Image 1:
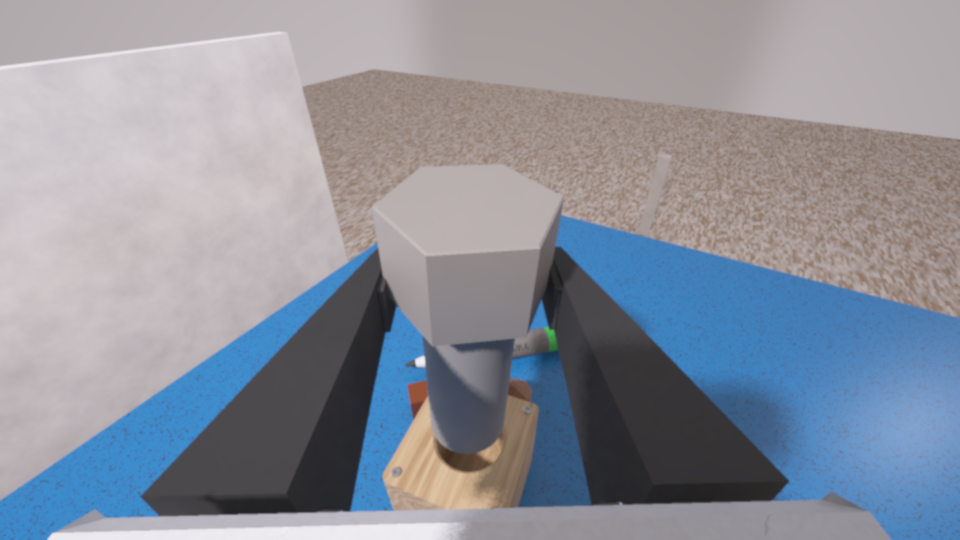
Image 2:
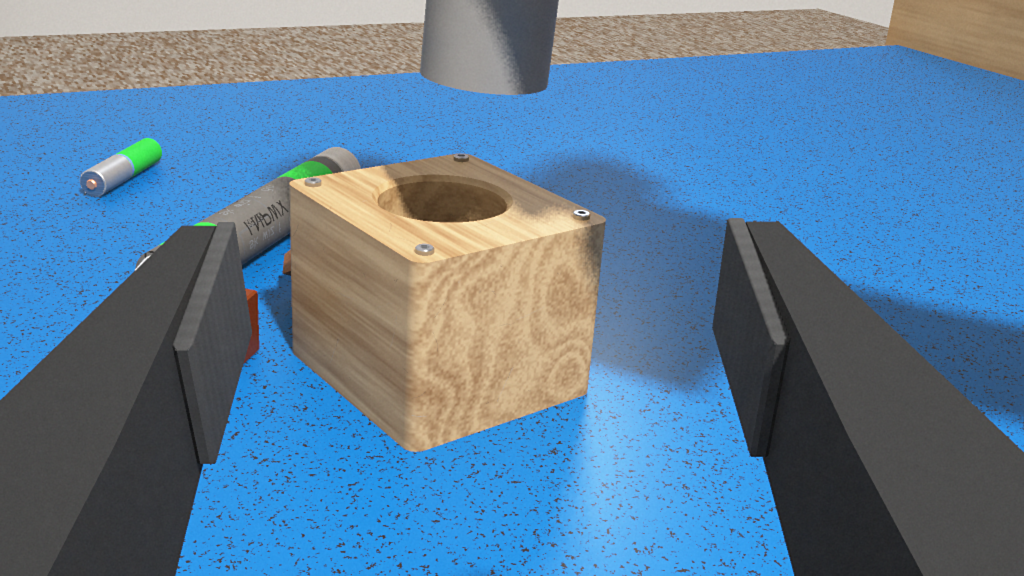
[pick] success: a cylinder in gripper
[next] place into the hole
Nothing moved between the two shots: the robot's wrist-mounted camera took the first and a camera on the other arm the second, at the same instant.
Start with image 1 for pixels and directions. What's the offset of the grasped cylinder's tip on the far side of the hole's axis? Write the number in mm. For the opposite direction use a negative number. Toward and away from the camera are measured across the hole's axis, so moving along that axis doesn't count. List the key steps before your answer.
Image 1: leading end at (467, 417), hole at (469, 436)
Image 2: leading end at (483, 78), hole at (442, 197)
Let g be the gap along the axis, d the offset away from image 1's camera, and s the offset to the right in image 1
s ≈ -0.6 mm
In image 1 it looks 7.4 mm out along the axis: 0.5 g + 0.87 d = 7.4
In image 2 it looks 29.1 mm out along the axis: 0.94 g + 0.16 d + 0.29 s = 29.1
Solving: g = 32.9 mm, d = -10.4 mm
Answer: -10.4
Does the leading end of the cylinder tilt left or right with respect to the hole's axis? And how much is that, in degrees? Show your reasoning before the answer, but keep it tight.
Leading end at (467, 417)
50 mm back along its center line: (468, 338)
If it were straight, that would be at (463, 334)
The difference has a component of 5.4 px right
At about 2.92 px/mm, that's 5.4 / 2.92 = 1.8 mm
Its top leans asin(1.8 / 50) = 2° that way, so its leading end points left
Answer: 2° left
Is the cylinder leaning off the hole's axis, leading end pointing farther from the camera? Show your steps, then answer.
Leading end at (467, 417)
50 mm back along its center line: (468, 338)
If it were straight, that would be at (463, 334)
The difference has a component of 4.3 px closer to the camera
At about 2.16 px/mm, that's 4.3 / 2.16 = 2.0 mm
Its top leans asin(2.0 / 50) = 2° that way, so its leading end points farther from the camera
Answer: yes
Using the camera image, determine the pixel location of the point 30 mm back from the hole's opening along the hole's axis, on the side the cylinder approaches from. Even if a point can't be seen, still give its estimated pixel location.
(468, 399)
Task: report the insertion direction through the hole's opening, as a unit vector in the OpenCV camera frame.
[0.01, 0.80, 0.60]
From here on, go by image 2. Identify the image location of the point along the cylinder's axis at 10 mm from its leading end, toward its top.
(488, 36)
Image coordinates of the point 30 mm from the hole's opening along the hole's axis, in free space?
(447, 82)
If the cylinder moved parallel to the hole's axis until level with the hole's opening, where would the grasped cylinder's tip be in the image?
(476, 206)
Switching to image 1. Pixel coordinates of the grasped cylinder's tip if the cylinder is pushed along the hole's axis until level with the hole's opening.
(469, 456)
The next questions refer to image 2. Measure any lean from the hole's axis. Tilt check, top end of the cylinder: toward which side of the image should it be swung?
Left
